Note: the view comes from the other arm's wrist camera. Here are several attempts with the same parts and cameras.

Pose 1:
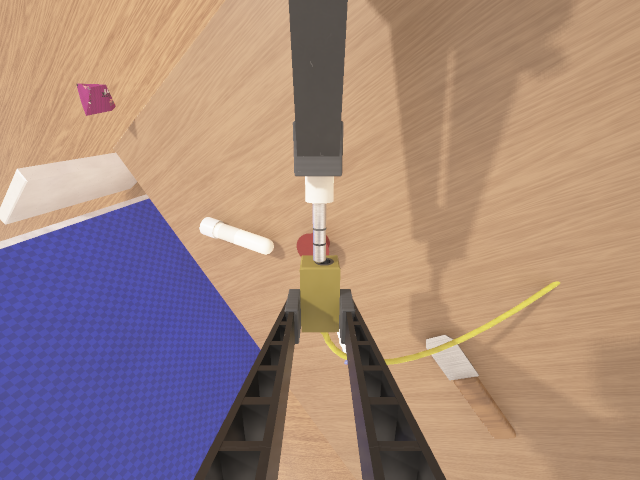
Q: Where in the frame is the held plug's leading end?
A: (319, 260)

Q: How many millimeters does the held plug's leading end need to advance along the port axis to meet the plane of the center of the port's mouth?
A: 1.7 mm

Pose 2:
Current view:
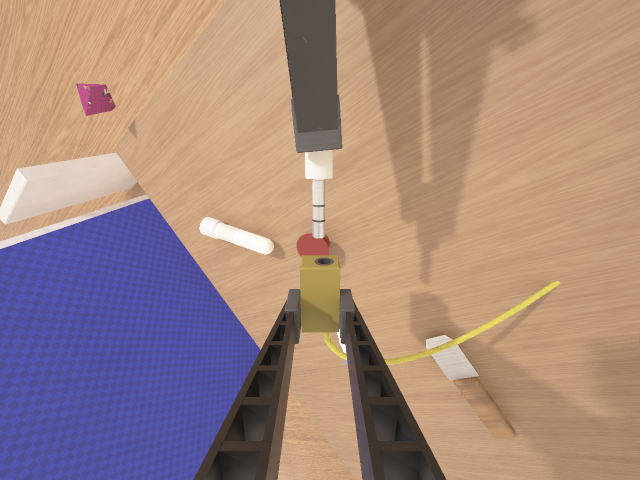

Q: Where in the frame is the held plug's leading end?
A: (318, 237)

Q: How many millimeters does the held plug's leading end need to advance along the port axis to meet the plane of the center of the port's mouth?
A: 11.1 mm

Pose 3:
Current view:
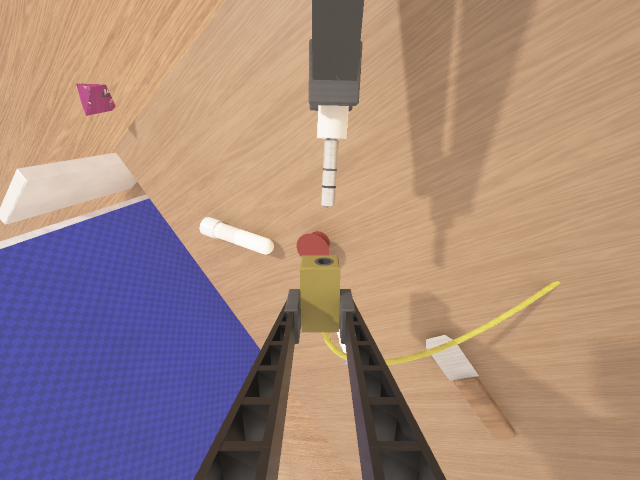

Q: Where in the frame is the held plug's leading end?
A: (327, 206)

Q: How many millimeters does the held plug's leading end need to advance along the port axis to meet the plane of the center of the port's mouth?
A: 28.4 mm

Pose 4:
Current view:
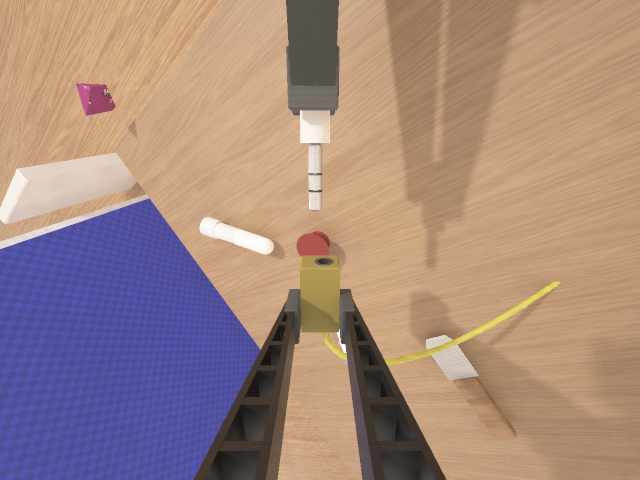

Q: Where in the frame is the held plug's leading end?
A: (315, 210)

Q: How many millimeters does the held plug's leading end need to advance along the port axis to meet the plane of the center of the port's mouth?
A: 26.4 mm

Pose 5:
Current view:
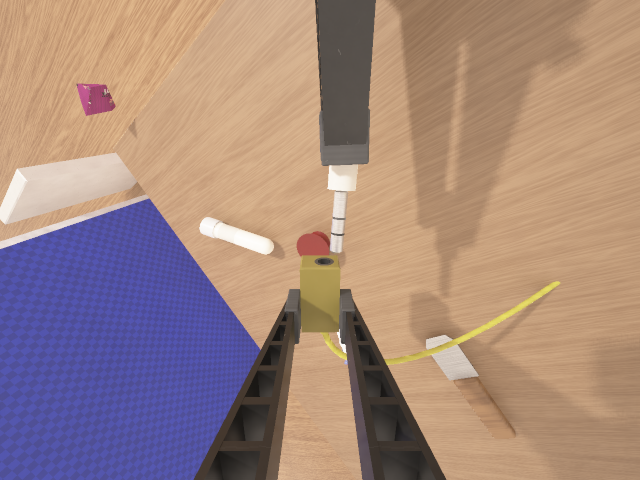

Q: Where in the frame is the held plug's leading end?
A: (336, 252)

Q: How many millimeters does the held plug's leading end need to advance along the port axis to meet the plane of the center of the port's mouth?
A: 6.7 mm

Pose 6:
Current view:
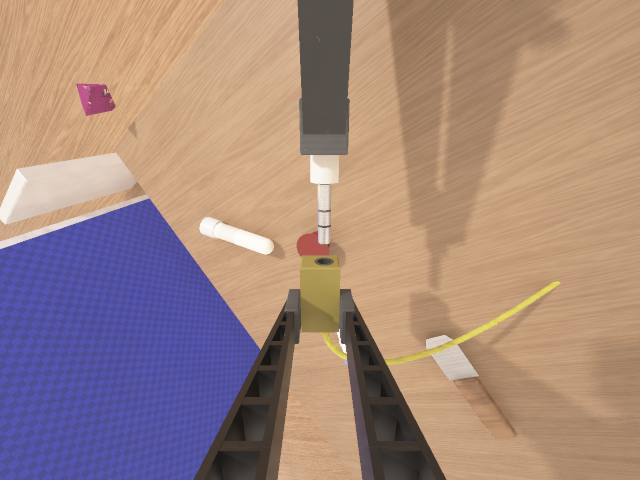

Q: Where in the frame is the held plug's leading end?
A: (324, 243)

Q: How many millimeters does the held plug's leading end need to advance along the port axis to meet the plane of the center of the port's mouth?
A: 9.8 mm

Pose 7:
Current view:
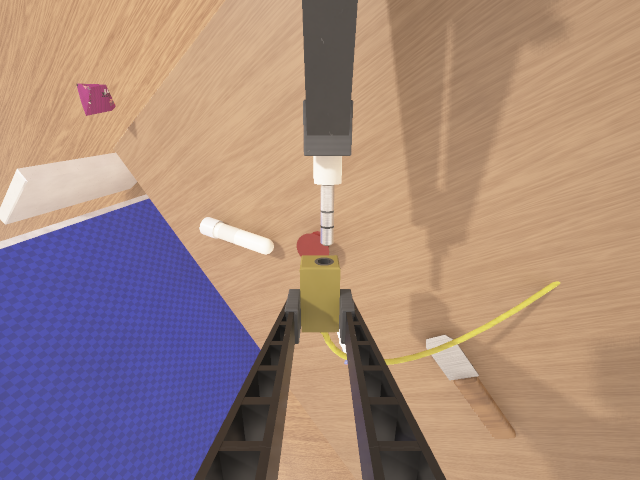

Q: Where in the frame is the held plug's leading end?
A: (327, 244)

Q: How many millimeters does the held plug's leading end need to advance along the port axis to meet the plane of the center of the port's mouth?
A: 9.3 mm

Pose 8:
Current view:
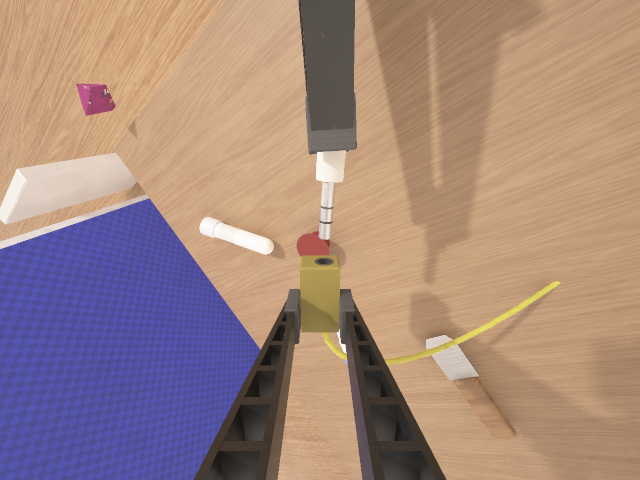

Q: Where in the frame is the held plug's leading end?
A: (324, 238)

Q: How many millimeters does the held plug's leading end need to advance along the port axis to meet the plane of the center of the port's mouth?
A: 10.7 mm
